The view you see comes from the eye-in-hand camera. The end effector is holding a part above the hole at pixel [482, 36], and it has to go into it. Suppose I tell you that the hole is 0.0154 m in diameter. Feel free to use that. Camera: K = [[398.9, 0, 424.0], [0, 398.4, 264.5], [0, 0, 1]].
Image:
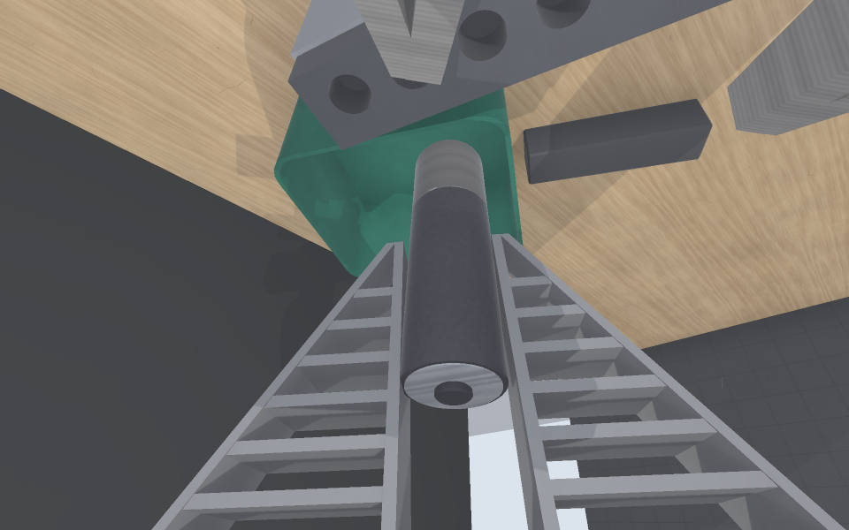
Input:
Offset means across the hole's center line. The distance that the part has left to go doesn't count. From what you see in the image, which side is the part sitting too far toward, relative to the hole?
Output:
The left
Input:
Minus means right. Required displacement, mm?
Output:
-10.5 mm
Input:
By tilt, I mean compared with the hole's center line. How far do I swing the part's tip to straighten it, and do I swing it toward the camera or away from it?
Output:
9°, toward the camera
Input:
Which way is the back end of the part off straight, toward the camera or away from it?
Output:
Toward the camera, by 9°.
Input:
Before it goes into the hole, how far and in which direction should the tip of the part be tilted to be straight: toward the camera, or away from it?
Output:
9° toward the camera
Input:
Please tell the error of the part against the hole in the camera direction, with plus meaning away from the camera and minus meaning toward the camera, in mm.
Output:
-5.3 mm
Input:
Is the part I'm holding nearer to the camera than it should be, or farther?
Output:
It's nearer than it should be.
